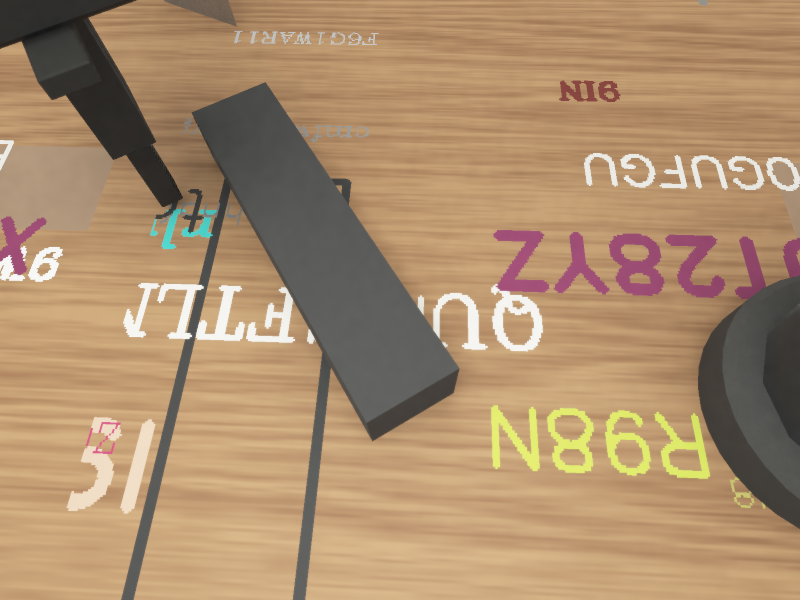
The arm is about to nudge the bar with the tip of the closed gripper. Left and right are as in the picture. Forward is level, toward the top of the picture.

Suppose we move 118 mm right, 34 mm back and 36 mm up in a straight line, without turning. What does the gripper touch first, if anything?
The bar
